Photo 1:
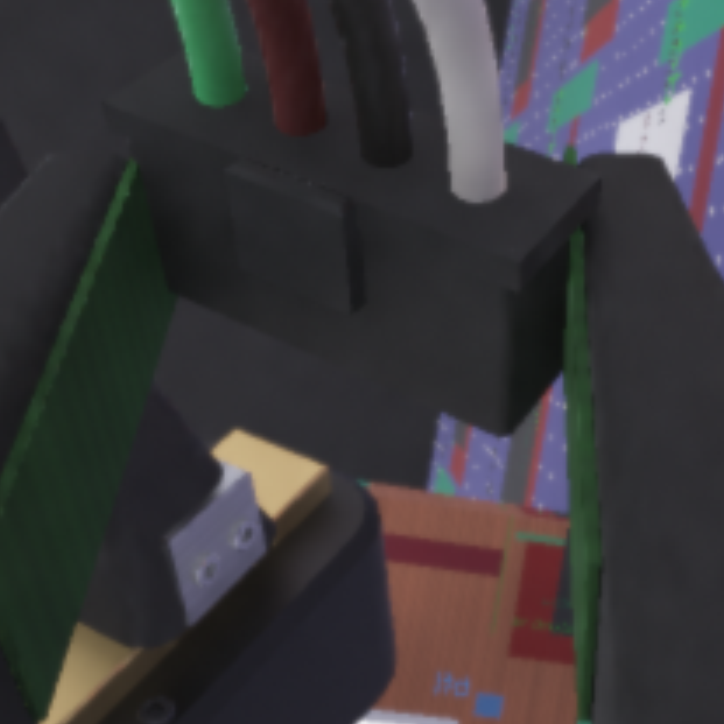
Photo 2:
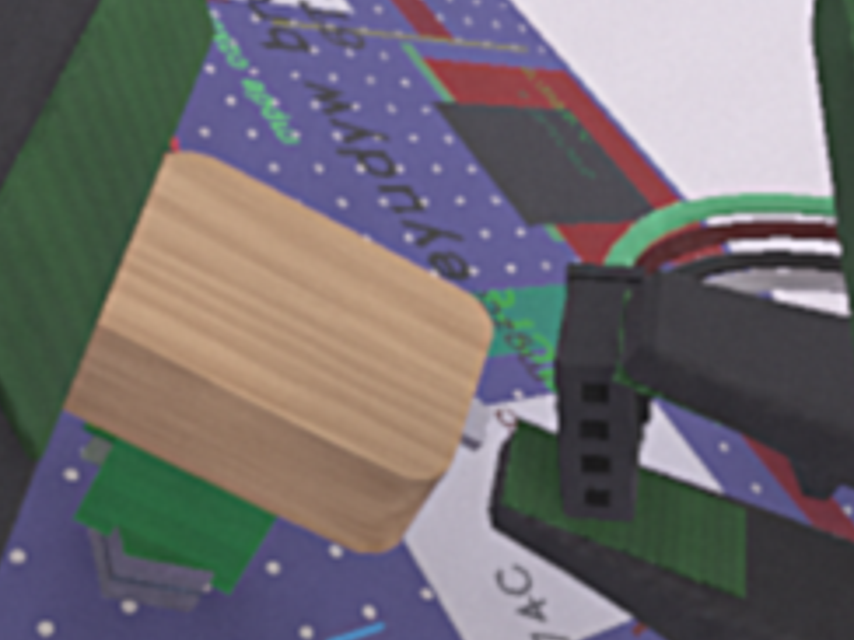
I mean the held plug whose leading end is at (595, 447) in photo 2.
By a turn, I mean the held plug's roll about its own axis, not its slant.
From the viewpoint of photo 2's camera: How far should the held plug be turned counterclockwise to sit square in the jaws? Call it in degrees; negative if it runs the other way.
-31
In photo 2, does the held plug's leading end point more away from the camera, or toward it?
toward
